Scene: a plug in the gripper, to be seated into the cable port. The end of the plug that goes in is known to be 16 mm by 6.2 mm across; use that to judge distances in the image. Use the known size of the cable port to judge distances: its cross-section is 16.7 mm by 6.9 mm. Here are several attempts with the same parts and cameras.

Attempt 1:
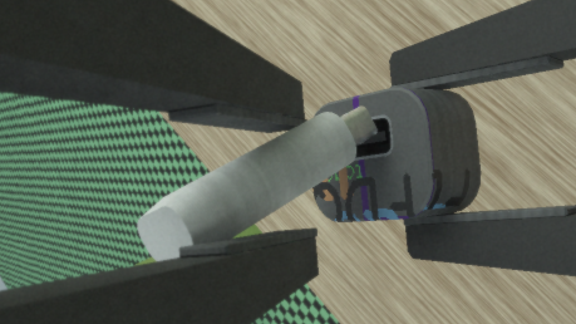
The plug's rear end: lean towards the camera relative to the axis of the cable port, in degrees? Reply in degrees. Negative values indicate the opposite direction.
2

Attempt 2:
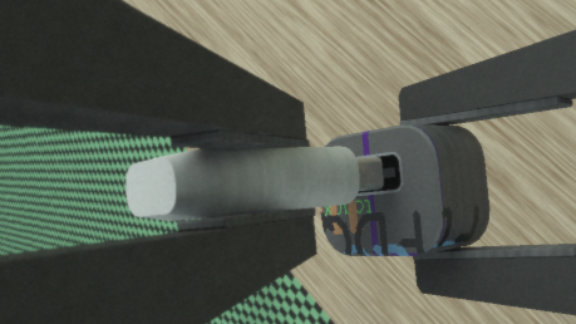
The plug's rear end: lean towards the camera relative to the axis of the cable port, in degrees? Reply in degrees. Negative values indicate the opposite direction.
0
